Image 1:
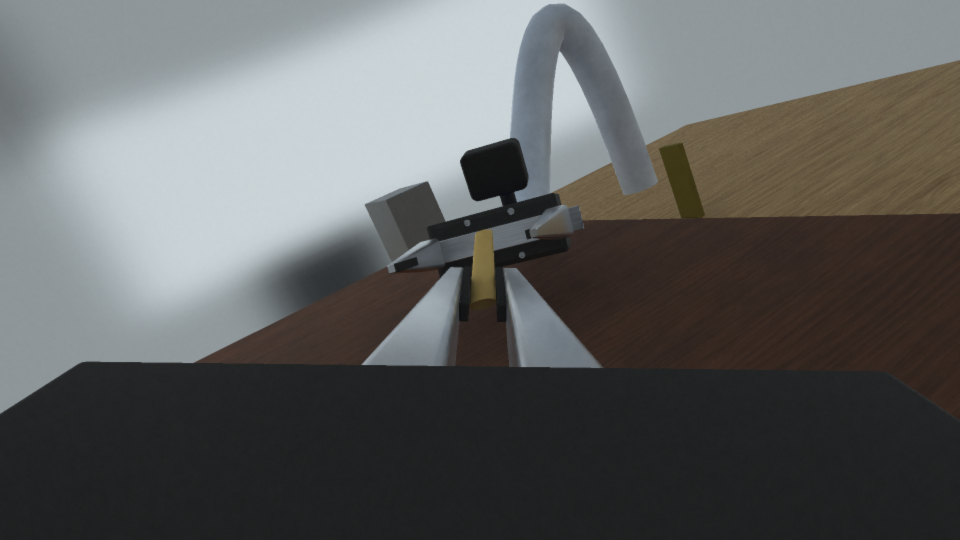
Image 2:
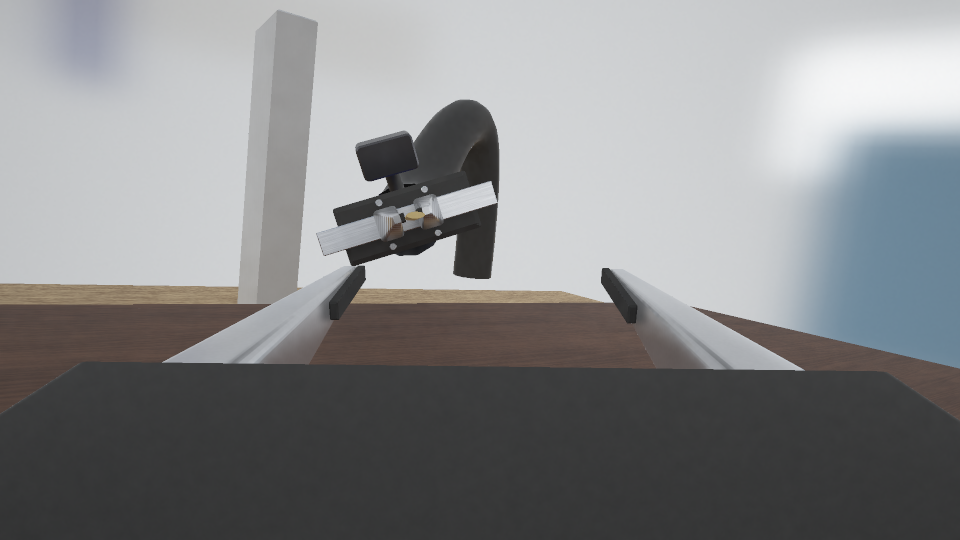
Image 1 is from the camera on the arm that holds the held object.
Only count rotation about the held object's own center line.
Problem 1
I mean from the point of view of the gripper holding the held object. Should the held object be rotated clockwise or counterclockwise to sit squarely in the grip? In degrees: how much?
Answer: 15° clockwise

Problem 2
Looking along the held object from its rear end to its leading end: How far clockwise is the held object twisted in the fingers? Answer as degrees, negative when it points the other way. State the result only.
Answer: -15

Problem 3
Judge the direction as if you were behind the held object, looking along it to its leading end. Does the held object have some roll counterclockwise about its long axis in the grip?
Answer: Yes
